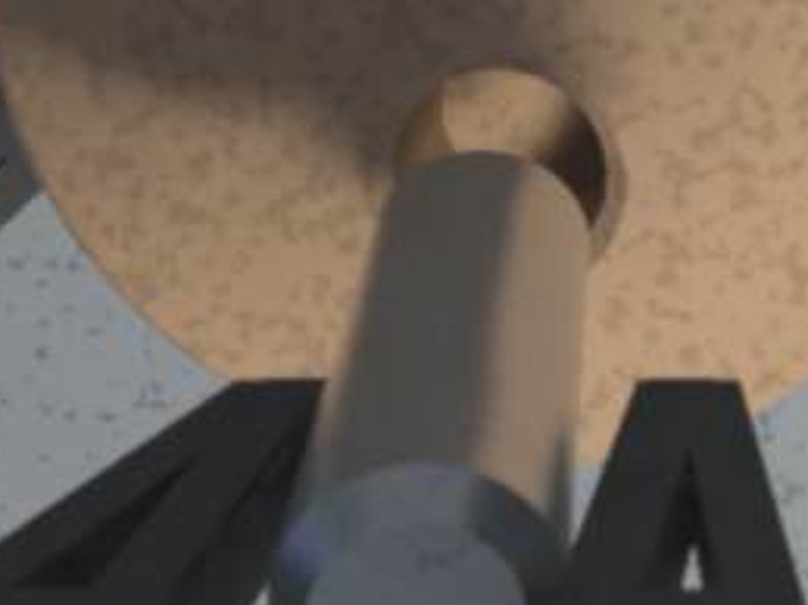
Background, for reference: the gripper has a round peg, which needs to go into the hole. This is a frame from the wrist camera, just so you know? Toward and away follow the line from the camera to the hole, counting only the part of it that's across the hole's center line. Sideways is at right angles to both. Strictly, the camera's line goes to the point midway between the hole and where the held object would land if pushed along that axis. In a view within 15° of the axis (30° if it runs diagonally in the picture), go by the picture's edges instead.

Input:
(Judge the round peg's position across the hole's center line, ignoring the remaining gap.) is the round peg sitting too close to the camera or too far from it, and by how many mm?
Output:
too close to the camera, 1 mm
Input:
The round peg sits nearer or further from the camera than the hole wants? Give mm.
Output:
Nearer, 1 mm.
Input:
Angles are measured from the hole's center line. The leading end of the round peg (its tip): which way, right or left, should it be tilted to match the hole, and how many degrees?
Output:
Right, 8.1°
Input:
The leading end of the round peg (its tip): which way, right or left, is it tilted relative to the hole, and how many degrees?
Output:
Left, 8.1°
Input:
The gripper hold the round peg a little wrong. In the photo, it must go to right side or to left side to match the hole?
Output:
Left side
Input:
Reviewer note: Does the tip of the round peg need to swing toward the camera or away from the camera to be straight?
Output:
The tip needs to swing 5.6° toward the camera.
